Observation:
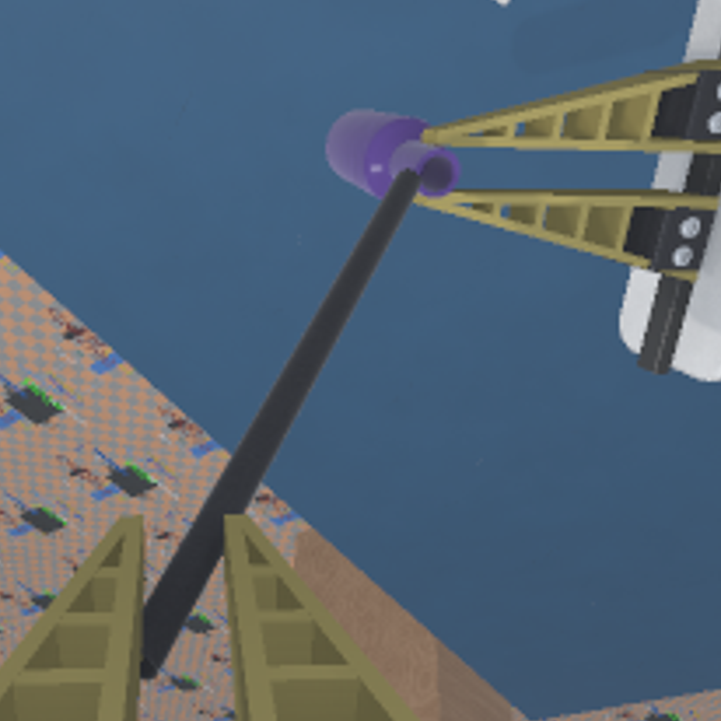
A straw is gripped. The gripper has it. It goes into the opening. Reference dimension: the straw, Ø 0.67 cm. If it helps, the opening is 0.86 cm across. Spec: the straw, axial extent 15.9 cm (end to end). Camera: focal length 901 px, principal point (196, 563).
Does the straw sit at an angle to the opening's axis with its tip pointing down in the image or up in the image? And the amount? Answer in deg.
up, 18°

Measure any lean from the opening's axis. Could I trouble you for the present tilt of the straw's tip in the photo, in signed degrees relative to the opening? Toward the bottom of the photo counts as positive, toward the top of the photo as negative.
-18°

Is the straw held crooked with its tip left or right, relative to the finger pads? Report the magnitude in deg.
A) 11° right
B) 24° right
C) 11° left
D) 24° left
B

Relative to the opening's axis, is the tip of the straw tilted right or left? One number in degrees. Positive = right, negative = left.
+24

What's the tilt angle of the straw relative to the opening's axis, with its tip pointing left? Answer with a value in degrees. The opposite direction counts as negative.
-24
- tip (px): (407, 182)
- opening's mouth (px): (437, 173)
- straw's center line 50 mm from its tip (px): (352, 281)
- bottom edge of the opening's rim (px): (435, 191)
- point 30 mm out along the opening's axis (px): (470, 185)

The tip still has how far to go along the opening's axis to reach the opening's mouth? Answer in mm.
Hard to tell from this far: roughly 0 to 16 mm. A closer look would help.
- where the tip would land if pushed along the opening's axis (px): (399, 178)
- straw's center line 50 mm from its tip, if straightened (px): (463, 206)
